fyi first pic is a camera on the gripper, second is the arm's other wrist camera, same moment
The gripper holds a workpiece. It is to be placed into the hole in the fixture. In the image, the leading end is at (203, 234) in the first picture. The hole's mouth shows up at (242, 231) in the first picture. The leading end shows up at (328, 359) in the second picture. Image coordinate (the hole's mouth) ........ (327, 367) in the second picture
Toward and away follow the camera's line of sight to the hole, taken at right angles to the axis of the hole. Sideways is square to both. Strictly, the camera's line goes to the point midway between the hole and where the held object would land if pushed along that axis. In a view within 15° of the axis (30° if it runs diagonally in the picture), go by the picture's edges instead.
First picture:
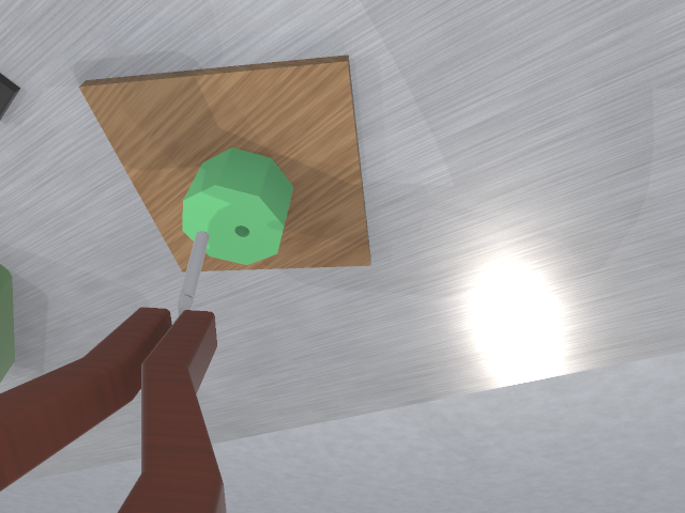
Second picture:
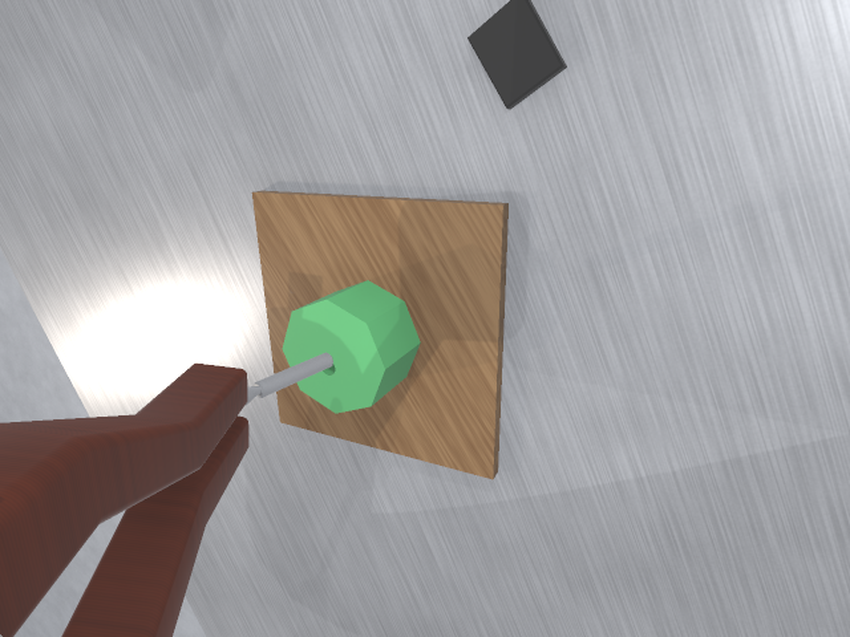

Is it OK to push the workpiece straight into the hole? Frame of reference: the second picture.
No. Swing the workpiece's rear end 7 degrees toward the bottom of the picture and 10 degrees to the near side, pivoting on its leading end. Move the workpiece 1.9 mm toward the bottom of the picture and 12.5 mm to the far side. Then slide it straight in.

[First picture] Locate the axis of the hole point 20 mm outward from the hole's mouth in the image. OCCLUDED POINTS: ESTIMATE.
(228, 270)

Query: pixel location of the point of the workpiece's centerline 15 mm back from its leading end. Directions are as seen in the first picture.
(193, 271)

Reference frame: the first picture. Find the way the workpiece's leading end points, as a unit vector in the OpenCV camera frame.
[0.04, -0.85, 0.53]

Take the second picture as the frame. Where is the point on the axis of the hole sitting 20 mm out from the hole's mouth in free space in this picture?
(287, 393)

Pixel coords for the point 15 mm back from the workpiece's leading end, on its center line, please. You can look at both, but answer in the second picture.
(287, 377)

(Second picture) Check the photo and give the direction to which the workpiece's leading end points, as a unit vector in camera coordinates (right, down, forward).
[0.61, -0.29, 0.74]

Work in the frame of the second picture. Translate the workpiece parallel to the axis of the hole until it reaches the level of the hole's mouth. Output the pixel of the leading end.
(349, 346)

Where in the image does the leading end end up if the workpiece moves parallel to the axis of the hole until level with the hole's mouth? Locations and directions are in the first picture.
(211, 213)

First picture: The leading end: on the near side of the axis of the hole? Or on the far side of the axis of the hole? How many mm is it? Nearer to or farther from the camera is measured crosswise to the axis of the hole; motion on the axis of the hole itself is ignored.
2.8 mm to the near side

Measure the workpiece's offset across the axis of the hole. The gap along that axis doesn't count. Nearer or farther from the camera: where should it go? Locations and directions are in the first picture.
farther
